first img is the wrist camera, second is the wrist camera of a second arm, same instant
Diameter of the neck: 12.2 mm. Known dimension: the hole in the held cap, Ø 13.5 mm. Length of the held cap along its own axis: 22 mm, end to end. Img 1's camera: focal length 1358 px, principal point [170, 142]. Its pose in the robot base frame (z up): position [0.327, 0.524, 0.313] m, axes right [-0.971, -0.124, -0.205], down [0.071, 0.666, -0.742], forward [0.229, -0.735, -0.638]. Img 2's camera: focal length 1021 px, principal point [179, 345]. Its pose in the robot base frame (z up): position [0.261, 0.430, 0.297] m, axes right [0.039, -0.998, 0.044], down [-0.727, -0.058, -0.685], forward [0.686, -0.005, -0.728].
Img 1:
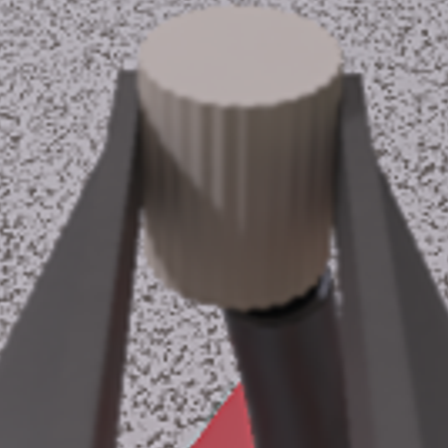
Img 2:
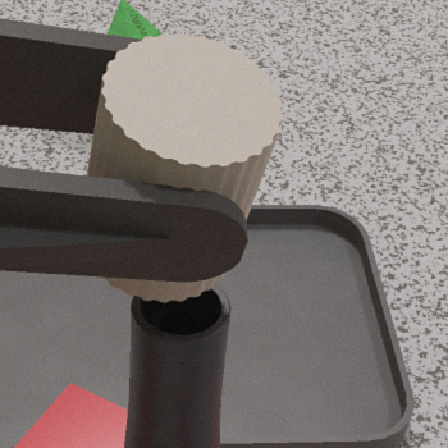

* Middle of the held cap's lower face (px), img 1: [237, 249]
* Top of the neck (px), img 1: [274, 282]
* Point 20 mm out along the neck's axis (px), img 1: [241, 140]
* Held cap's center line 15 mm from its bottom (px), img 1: [239, 121]
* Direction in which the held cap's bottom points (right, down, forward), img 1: [0.01, 0.83, 0.55]
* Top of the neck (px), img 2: [181, 305]
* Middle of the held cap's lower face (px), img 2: [156, 238]
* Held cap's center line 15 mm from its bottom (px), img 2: [179, 148]
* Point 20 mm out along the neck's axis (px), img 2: [189, 172]
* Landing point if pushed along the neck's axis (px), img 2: [154, 291]
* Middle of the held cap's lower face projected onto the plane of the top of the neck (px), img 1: [251, 307]
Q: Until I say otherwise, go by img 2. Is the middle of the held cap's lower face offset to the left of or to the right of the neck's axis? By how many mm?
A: Left, 3.3 mm
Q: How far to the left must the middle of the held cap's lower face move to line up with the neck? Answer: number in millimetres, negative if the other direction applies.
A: -3.3
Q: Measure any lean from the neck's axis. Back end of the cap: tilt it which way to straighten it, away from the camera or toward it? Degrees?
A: Away from the camera, 10°
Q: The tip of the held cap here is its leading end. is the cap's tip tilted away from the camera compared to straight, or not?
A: yes
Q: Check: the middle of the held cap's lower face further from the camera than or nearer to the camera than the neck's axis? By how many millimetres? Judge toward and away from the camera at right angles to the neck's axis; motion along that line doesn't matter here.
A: Further, 2.1 mm
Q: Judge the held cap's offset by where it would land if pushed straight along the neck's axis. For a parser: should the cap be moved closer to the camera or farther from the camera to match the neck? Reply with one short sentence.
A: It should be moved closer to the camera.
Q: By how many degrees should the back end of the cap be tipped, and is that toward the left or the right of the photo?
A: 8°, toward the left.
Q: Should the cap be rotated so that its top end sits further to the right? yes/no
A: no
